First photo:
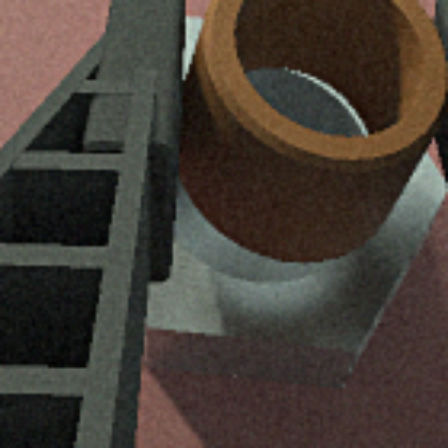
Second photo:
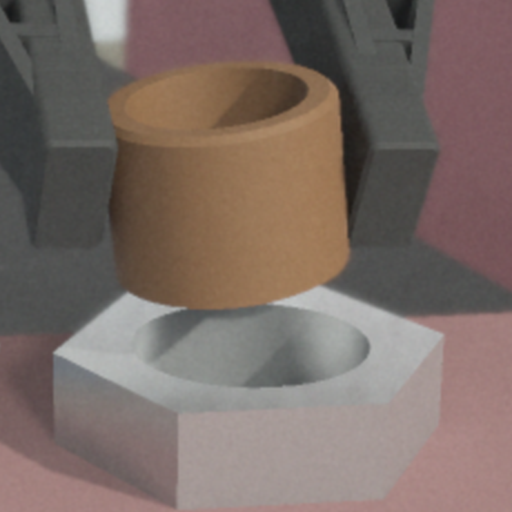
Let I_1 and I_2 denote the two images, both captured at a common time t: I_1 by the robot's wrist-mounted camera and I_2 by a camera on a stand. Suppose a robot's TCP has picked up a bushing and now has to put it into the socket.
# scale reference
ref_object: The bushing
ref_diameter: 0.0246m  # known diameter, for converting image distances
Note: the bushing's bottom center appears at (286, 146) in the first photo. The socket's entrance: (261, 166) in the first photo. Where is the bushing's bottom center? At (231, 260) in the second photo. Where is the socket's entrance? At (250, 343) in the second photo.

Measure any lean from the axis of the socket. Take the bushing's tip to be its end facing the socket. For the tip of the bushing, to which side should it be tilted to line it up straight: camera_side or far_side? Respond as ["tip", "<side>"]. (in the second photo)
["tip", "camera_side"]
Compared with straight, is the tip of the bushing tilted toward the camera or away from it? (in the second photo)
The tip is tilted 4.3° away from the camera.
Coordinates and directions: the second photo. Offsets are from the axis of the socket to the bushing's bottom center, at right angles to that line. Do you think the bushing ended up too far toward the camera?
No
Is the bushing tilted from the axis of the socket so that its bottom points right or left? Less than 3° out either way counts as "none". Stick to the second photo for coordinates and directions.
right
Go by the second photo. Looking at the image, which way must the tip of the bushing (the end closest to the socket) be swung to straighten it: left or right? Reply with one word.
left
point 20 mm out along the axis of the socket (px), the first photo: (282, 69)
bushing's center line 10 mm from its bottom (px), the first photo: (309, 93)
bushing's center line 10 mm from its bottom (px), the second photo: (223, 171)
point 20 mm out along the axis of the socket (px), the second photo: (254, 160)
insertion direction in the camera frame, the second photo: [0.01, 0.93, 0.38]
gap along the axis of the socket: 0.9 cm
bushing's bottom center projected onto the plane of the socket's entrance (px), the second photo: (229, 337)
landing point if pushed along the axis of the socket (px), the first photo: (277, 185)
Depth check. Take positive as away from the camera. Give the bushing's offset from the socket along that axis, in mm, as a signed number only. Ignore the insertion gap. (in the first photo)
-2
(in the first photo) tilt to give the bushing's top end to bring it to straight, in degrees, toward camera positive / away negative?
+4.1°
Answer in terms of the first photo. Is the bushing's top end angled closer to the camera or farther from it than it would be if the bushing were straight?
It's angled farther from the camera.
